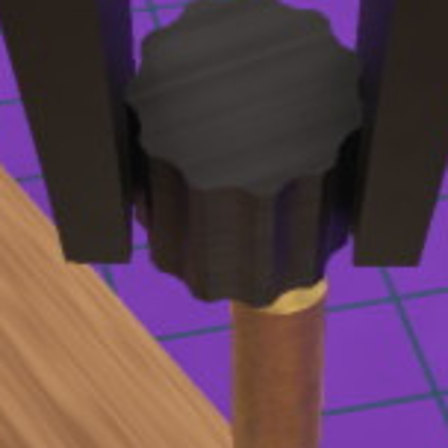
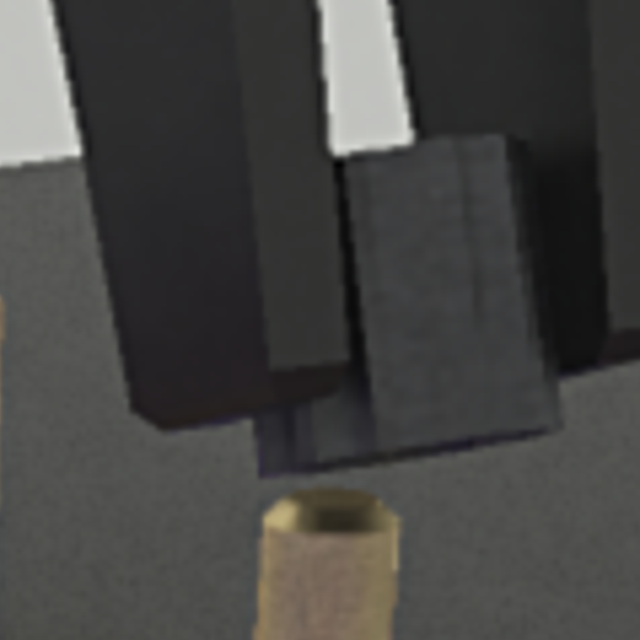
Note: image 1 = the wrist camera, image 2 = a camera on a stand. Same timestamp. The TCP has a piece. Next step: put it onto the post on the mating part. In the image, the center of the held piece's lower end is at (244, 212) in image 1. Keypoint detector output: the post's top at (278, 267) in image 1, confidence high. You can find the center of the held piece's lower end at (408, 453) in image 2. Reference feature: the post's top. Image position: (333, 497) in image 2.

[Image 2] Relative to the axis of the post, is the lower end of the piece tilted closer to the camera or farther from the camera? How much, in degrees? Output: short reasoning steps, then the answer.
If it were straight, the piece would be seen about 78° from end-on
It's seen about 93° from end-on
Its upper end leans 93 - 78 = 15° farther from the camera, so its lower end points closer to the camera
Final answer: 15° closer
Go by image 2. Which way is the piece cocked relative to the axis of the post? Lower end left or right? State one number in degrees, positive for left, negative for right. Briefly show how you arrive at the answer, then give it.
Lower end at (408, 453)
10 mm back along its center line: (388, 293)
If it were straight, that would be at (420, 292)
The difference has a component of 31.7 px left
At about 16.62 px/mm, that's 31.7 / 16.62 = 1.9 mm
Its upper end leans asin(1.9 / 10) = 11° that way, so its lower end points right
Final answer: -11
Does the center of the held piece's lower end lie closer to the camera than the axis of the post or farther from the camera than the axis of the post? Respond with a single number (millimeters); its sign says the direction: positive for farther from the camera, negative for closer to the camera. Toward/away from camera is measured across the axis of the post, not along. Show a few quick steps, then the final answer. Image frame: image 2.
Image 2: lower end at (408, 453), post at (333, 497)
Image 1: lower end at (244, 212), post at (278, 267)
Let g be the gap along the axis, d the offset away from image 2's camera, and s the offset to the right in image 2
s ≈ 4.4 mm
In image 2 it looks 2.8 mm out along the axis: 0.97 g + 0.23 d = 2.8
In image 1 it looks 4.6 mm out along the axis: 0.75 g - 0.56 d + 0.36 s = 4.6
Solving: g = 3.2 mm, d = -1.2 mm
Final answer: -1.2
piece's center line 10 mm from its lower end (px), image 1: (245, 147)
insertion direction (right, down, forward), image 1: [0.01, 0.64, 0.77]
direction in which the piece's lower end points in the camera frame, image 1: [0.00, 0.36, 0.93]
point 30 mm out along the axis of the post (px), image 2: (366, 6)
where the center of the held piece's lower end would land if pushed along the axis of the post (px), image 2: (404, 504)
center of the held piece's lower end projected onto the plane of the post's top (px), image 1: (244, 240)
